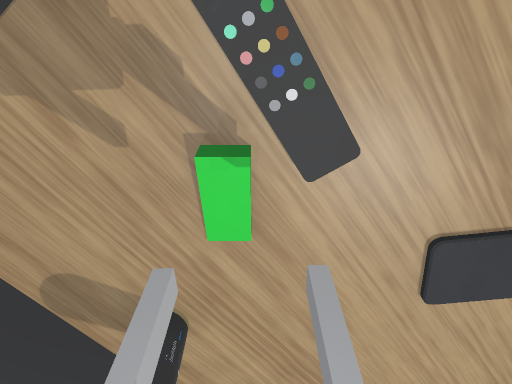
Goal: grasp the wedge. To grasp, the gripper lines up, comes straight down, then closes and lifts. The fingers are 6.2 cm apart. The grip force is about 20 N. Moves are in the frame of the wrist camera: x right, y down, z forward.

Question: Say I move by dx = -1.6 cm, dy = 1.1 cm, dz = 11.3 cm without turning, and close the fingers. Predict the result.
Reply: The fingers miss it, and close on air.
